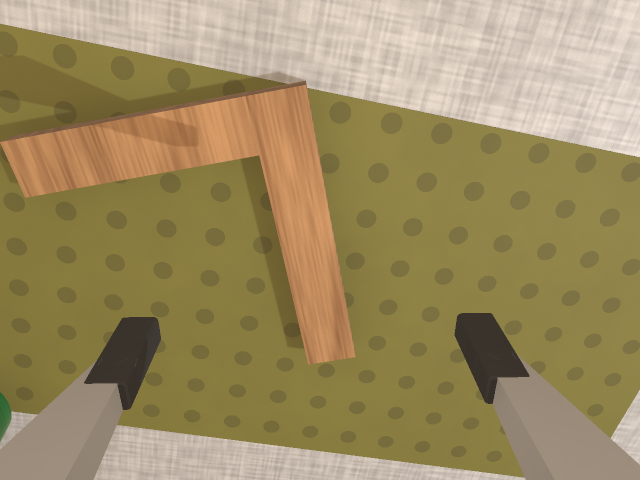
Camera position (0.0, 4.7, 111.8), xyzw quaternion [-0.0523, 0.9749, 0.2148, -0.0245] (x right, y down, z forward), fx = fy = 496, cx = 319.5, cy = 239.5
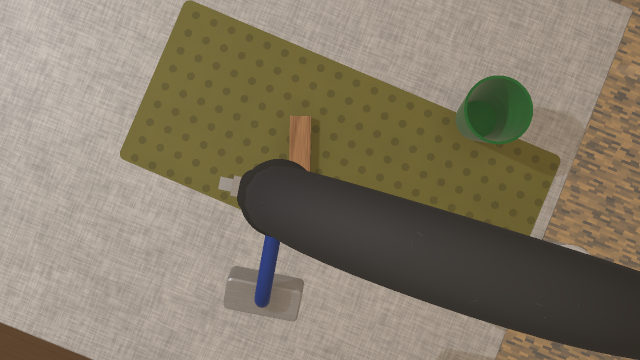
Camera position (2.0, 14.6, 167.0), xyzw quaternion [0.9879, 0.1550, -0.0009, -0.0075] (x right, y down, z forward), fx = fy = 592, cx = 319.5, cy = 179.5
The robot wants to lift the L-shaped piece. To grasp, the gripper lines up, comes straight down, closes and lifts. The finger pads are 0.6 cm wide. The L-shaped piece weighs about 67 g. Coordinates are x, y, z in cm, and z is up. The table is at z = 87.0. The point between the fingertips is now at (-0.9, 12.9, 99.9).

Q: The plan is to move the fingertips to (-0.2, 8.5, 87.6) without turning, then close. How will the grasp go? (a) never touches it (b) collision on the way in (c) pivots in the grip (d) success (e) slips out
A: b
